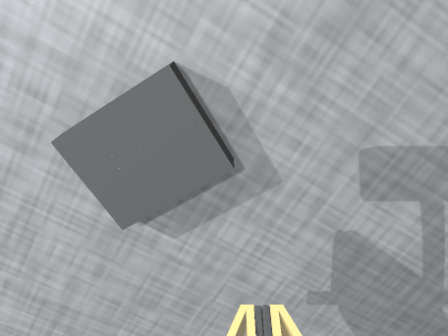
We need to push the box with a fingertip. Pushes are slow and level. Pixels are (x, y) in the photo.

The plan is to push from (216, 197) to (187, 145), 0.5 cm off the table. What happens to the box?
It slides, and turns counterclockwise by about 20° (seen from above).
